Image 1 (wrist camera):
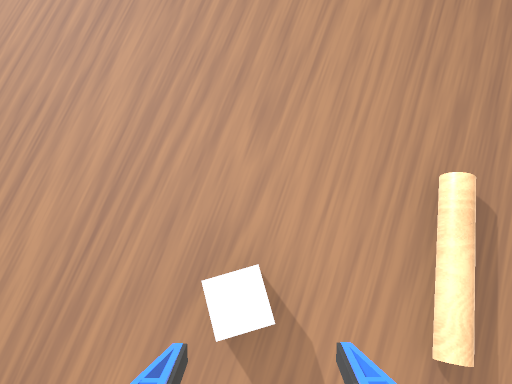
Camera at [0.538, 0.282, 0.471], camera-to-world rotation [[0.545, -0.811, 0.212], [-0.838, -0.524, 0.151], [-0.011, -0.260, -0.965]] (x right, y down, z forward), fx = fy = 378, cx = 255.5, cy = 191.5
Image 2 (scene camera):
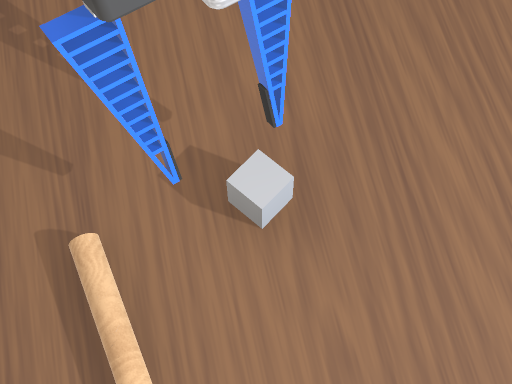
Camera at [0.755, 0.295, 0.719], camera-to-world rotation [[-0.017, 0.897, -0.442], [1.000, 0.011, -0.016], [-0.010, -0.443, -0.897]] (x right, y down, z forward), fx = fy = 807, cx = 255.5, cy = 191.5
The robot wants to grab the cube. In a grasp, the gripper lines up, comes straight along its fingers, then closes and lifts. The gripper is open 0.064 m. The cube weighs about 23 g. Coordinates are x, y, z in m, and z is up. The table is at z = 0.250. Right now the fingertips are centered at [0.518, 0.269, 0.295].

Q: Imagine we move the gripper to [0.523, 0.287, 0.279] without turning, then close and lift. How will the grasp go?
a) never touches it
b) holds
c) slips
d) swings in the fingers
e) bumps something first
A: c

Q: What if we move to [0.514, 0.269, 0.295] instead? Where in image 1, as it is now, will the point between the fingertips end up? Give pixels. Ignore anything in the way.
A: [255, 362]

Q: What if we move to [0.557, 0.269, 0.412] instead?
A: [399, 238]

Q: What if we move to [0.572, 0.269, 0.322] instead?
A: [335, 239]

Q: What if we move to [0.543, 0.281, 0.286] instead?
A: [269, 286]
